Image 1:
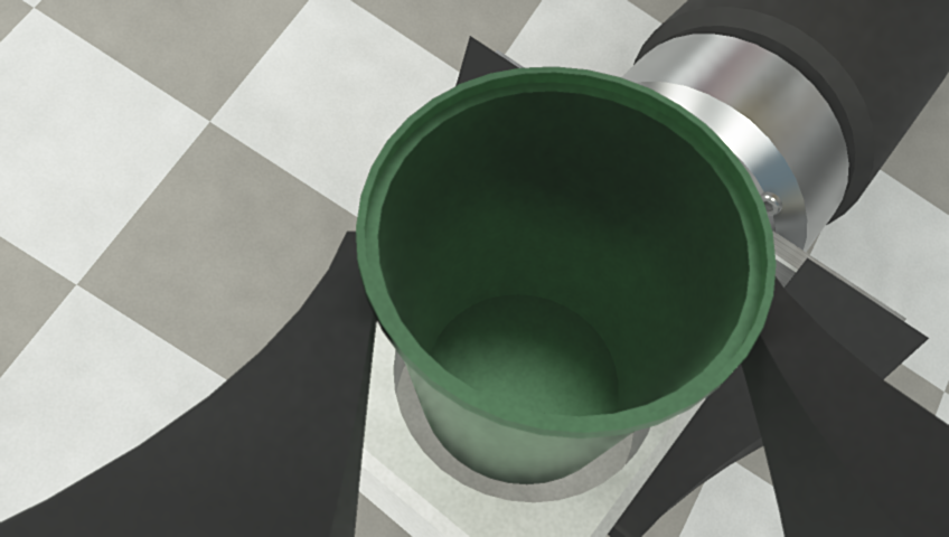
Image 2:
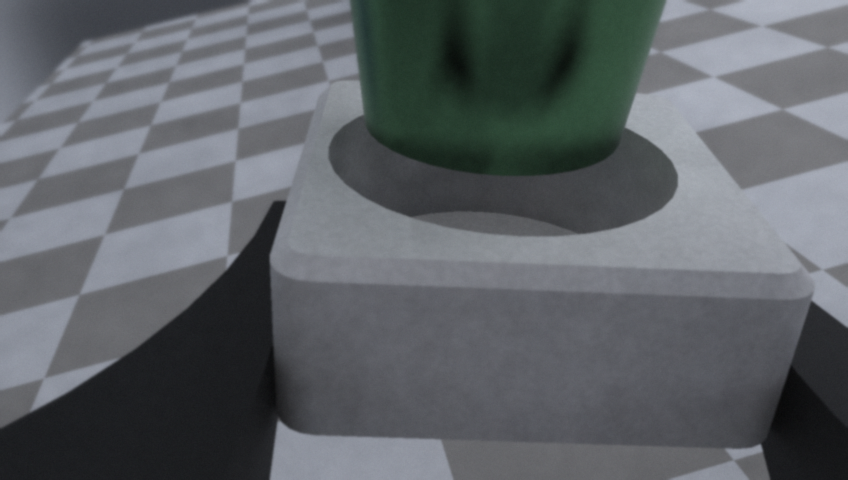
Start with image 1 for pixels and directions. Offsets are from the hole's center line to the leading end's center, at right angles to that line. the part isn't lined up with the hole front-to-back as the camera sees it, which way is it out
forward, toward the camera

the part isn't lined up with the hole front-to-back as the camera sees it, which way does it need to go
back, away from the camera
